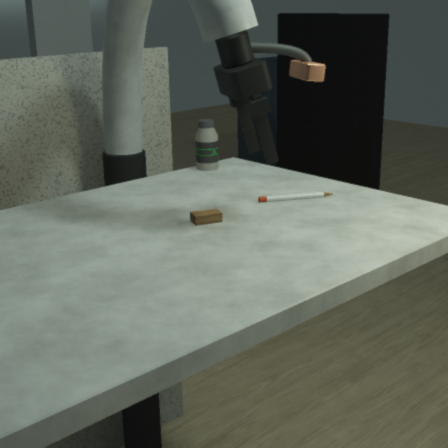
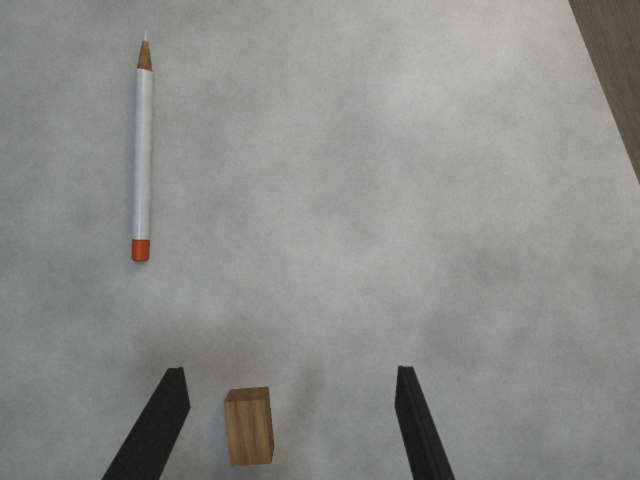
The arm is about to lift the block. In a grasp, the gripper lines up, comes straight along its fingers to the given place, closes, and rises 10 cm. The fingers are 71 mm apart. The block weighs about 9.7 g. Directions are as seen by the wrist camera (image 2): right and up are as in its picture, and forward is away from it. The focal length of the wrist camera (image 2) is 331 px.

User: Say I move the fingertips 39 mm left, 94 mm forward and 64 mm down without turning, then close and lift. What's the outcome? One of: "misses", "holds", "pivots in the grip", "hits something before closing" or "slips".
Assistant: holds
